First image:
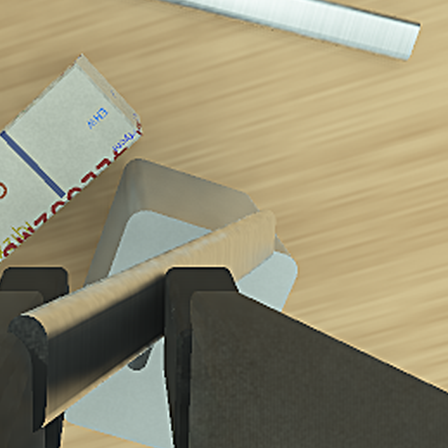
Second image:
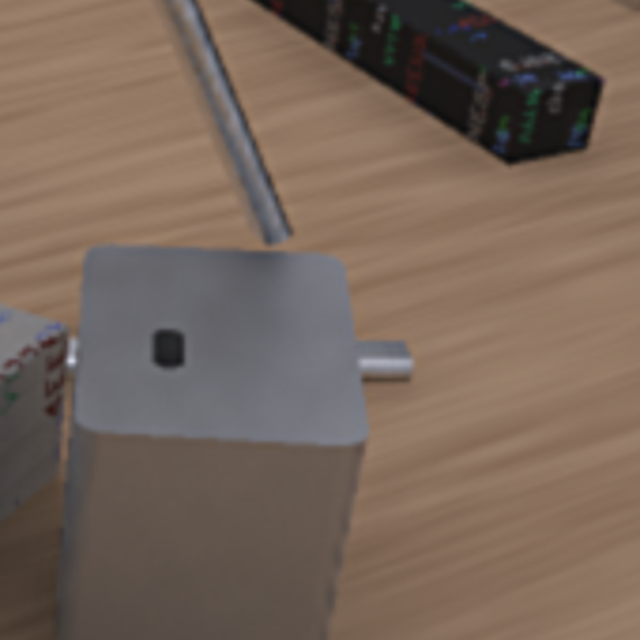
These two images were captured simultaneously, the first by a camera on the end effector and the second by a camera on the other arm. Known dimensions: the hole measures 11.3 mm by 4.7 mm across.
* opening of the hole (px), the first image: (141,348)
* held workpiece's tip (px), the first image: (264,234)
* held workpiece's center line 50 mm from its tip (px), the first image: (182,282)
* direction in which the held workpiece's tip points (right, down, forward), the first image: [0.43, -0.08, 0.90]
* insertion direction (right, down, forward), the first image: [0.00, -0.26, 0.96]
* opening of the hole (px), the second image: (168,348)
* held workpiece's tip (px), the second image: (271,231)
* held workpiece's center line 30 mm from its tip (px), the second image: (198,58)
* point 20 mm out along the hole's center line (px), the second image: (183,218)
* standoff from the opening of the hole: 1.7 mm
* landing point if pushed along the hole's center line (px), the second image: (269,241)
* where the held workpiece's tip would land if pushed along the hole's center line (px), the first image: (262,232)
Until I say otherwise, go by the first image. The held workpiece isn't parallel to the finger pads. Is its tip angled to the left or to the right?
right
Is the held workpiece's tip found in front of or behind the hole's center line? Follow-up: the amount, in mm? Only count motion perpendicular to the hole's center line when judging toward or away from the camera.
in front, 19.2 mm
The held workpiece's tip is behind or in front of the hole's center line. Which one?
in front
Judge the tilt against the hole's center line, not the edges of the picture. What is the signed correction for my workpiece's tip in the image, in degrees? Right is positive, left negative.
-21.7°
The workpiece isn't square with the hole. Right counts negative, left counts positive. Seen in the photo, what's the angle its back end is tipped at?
21.7°
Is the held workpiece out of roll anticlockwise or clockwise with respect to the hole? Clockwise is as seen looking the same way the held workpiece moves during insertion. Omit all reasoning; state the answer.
anticlockwise
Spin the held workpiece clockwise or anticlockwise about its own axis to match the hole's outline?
clockwise
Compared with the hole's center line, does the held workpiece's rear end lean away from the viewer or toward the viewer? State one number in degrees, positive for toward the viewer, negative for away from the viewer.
17.7
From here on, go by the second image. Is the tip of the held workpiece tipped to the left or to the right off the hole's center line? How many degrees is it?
right, 27.6 deg
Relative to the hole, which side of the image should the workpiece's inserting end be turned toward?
Left
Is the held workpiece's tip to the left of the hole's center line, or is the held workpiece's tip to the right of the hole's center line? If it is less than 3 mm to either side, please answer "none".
right
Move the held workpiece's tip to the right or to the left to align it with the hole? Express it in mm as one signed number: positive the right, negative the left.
-12.5
